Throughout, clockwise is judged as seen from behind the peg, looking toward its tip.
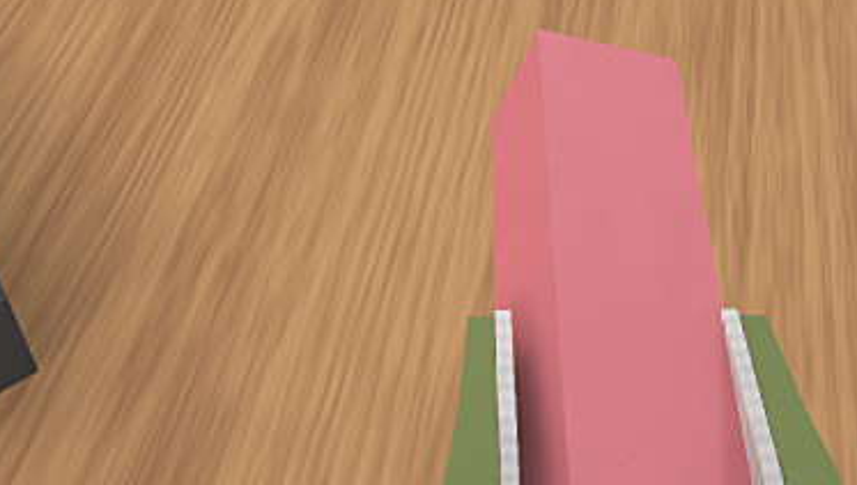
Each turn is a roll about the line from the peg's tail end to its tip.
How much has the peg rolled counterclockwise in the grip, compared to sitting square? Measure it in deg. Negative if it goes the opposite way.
-18
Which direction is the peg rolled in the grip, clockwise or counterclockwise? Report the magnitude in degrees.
Clockwise, 18 deg
